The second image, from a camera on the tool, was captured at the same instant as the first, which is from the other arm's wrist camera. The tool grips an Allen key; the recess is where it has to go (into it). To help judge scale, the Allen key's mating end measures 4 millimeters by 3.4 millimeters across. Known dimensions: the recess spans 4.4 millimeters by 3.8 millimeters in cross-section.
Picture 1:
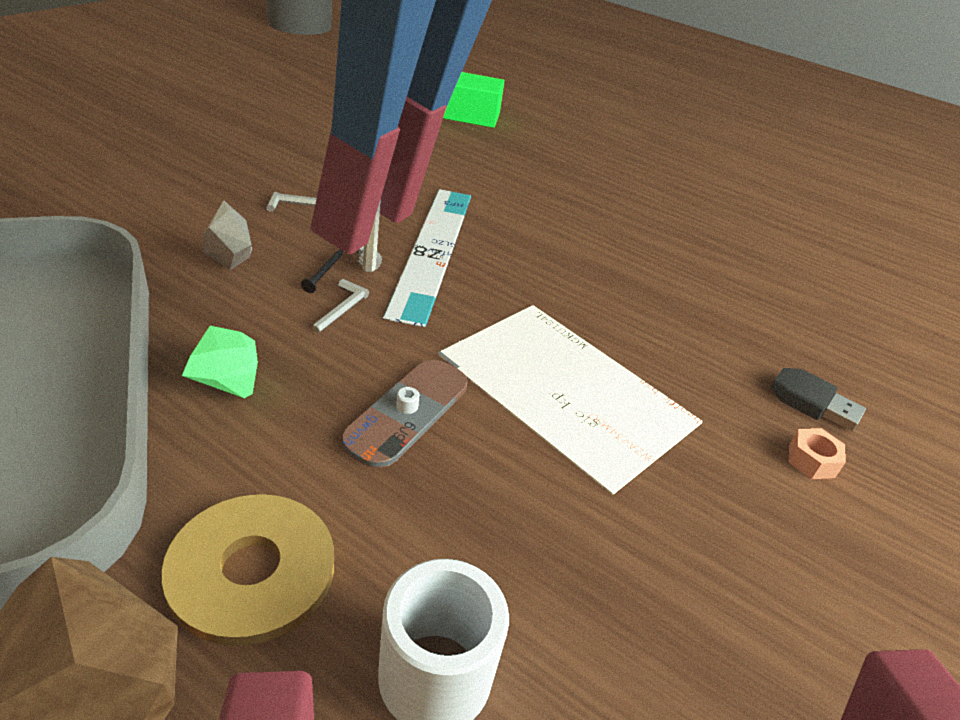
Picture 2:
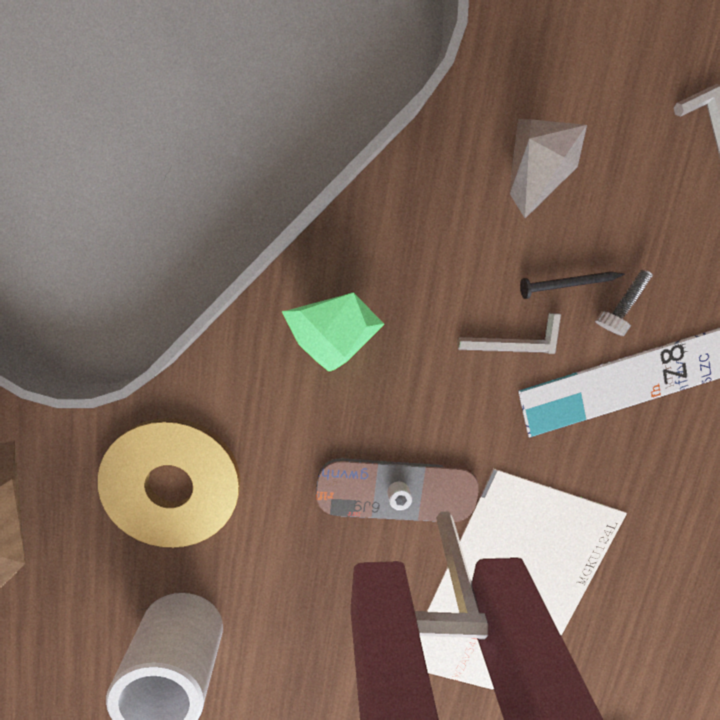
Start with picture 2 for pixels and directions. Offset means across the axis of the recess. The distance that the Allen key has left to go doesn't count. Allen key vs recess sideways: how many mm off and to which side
9.5 mm, right

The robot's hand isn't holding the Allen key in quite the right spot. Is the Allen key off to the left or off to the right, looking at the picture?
It's off to the right.

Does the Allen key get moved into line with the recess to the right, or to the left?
left

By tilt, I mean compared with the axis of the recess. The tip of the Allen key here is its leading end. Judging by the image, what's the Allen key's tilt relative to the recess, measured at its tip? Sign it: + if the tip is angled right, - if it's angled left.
6°

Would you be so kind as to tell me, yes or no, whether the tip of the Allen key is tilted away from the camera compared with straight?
No

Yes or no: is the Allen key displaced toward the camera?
Yes
